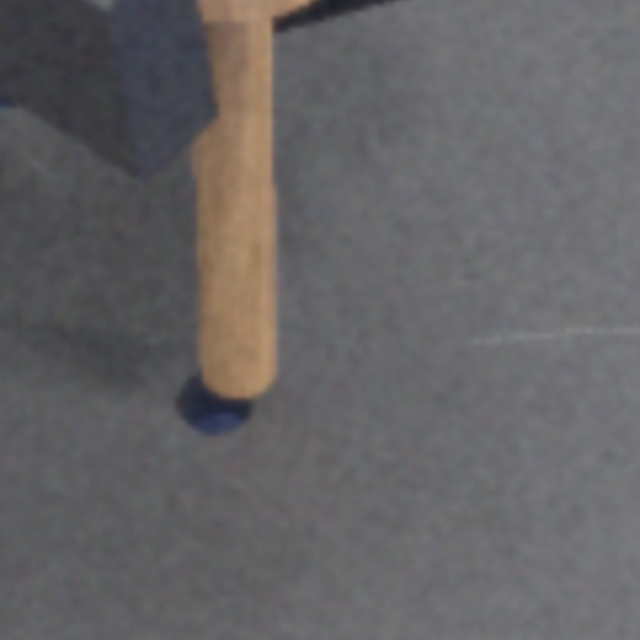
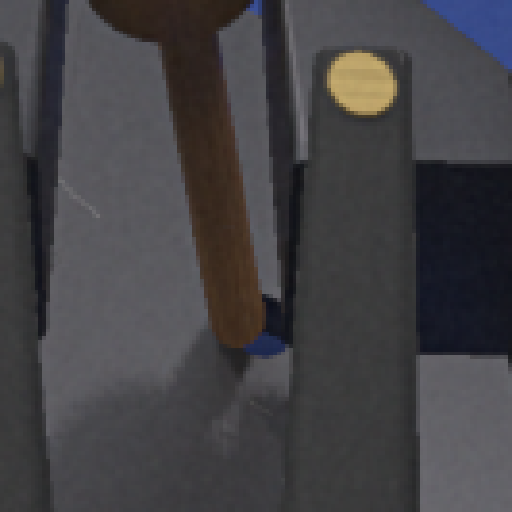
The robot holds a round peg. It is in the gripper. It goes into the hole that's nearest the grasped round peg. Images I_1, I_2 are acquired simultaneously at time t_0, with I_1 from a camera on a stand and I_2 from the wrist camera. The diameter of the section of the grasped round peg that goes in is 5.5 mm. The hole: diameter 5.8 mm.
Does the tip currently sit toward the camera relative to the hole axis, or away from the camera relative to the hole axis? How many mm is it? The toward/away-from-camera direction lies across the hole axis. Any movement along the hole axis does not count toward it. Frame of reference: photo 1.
Away, 1.7 mm
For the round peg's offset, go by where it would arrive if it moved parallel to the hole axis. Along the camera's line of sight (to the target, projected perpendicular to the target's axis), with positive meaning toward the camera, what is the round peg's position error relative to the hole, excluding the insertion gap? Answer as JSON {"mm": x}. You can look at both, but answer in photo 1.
{"mm": -1.7}
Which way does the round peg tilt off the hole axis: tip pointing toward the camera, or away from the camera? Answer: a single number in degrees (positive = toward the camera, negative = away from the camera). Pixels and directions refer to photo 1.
+3
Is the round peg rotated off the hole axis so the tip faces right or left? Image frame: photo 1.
Left
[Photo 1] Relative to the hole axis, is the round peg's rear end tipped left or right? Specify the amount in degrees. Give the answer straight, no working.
Right, 4 degrees
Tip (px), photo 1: (238, 368)
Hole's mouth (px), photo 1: (215, 401)
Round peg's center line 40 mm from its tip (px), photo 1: (231, 18)
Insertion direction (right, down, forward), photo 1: [-0.01, 0.43, 0.90]
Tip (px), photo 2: (236, 316)
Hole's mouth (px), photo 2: (263, 325)
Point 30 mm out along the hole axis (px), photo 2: (259, 118)
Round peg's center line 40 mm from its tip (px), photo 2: (187, 32)
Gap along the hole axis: 1.5 mm
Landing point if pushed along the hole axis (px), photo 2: (237, 326)
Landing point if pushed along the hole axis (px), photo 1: (239, 379)
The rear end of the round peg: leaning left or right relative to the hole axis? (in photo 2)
Left
